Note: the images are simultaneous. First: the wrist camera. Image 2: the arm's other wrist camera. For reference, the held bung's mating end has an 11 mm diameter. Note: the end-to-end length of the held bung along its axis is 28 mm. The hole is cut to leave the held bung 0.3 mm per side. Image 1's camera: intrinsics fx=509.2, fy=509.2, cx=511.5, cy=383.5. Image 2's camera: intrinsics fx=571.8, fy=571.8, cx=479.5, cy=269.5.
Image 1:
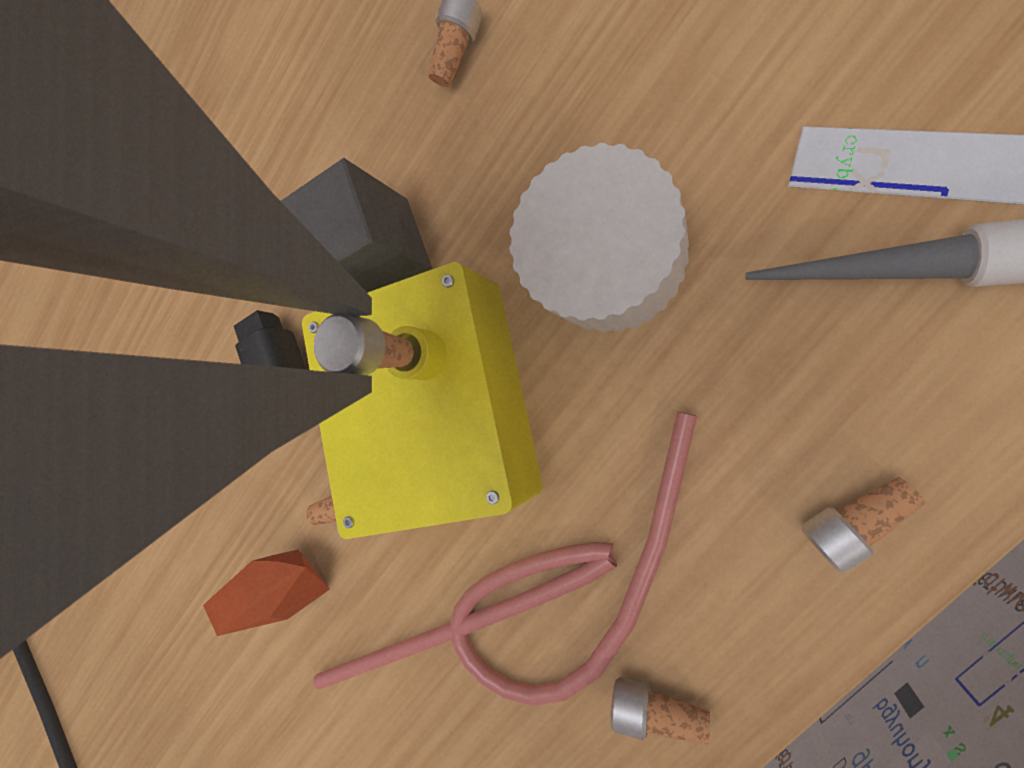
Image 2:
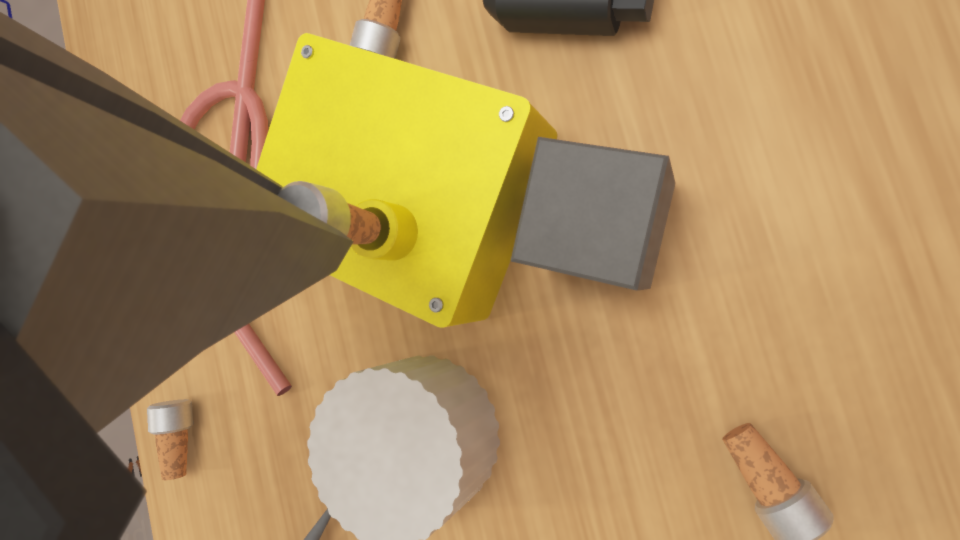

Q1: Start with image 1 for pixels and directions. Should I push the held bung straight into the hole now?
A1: Yes. It's lined up and straight, so guide it straight in.
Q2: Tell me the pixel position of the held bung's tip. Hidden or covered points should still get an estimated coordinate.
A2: (401, 352)
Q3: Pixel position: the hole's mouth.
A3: (404, 352)
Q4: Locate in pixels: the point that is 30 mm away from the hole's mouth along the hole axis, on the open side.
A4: (336, 343)
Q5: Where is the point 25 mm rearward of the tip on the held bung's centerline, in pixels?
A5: (345, 345)
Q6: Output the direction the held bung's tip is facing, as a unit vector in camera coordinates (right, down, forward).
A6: [0.36, 0.02, 0.93]
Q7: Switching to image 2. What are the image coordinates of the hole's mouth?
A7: (370, 228)
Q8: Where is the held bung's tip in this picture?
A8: (366, 227)
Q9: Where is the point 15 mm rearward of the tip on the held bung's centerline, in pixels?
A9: (332, 222)
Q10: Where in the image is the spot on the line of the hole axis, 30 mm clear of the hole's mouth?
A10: (295, 216)
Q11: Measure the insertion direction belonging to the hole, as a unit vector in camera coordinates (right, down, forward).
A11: [0.36, 0.02, 0.93]
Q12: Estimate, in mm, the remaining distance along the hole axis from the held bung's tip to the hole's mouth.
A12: 1.8 mm
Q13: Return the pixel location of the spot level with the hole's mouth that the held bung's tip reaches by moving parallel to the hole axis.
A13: (370, 228)
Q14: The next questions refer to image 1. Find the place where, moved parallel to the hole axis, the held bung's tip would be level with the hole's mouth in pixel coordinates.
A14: (404, 353)
